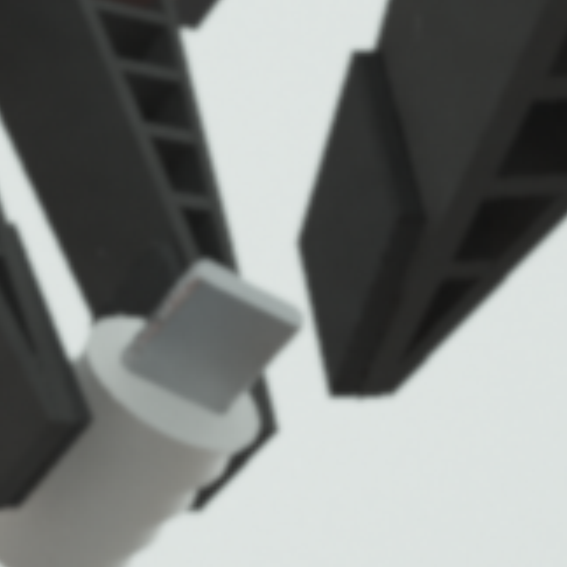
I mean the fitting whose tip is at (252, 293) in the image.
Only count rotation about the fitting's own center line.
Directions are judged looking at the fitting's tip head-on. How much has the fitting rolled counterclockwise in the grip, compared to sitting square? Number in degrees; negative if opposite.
-27
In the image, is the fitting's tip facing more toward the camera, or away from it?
toward
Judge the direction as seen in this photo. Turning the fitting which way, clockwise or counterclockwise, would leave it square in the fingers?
counterclockwise
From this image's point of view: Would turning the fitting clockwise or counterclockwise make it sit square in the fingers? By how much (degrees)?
27 degrees counterclockwise
